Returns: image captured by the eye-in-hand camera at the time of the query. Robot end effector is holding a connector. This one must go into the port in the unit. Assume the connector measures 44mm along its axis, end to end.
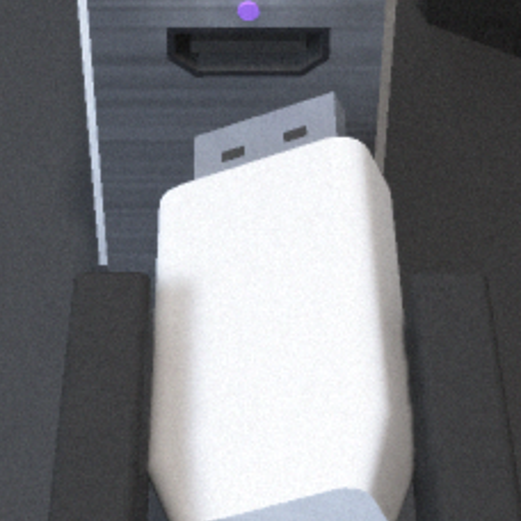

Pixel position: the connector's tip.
[272, 128]

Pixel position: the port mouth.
[248, 52]

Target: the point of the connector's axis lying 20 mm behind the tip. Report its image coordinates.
[277, 289]

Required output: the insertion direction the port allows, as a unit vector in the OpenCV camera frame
[0.00, -0.65, 0.76]

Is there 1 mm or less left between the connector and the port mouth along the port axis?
no

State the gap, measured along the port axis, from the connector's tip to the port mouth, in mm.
8.6

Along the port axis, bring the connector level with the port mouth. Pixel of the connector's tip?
[271, 70]

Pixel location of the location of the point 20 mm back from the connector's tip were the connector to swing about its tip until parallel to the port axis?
[276, 287]

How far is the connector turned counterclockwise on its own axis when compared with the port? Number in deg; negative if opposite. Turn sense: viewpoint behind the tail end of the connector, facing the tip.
+24

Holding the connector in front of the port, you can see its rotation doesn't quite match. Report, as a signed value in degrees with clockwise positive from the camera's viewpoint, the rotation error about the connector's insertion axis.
-24 degrees

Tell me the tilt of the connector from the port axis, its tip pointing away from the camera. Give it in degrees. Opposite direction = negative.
-1

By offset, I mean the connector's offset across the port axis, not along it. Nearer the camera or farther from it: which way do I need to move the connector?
Nearer the camera.
